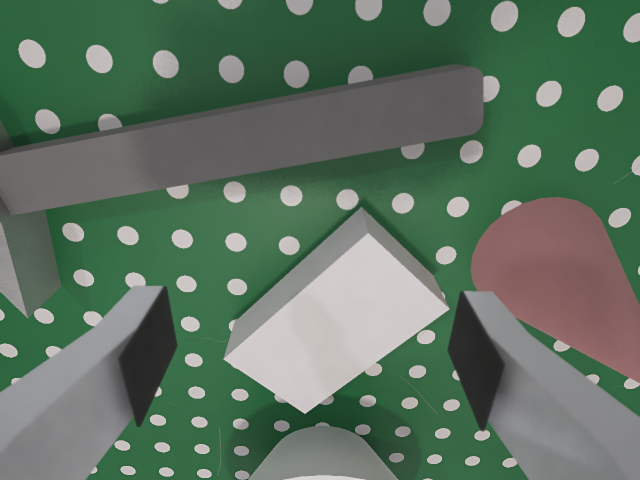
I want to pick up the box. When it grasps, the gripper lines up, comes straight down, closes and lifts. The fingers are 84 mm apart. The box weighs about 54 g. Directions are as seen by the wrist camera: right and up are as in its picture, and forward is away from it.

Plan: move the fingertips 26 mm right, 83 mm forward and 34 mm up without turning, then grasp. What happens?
It slips out as the fingers close.

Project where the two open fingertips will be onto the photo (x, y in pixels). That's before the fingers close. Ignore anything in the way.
(283, 218) and (448, 221)
